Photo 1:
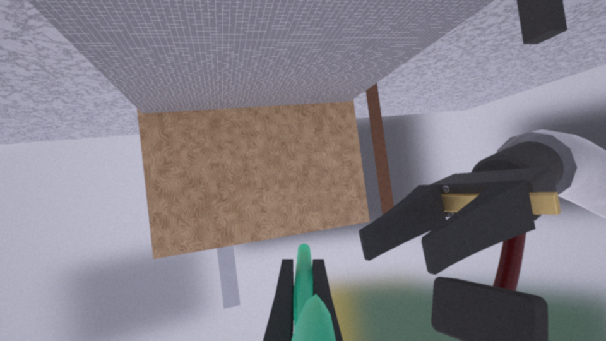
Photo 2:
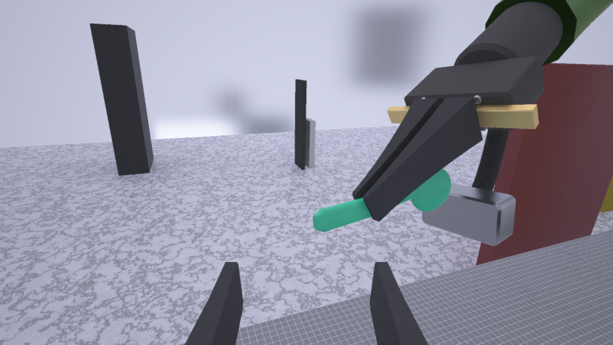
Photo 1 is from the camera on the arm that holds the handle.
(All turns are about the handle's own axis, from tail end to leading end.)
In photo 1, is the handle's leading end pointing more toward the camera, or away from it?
away

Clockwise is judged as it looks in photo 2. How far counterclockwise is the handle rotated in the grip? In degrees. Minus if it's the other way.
7
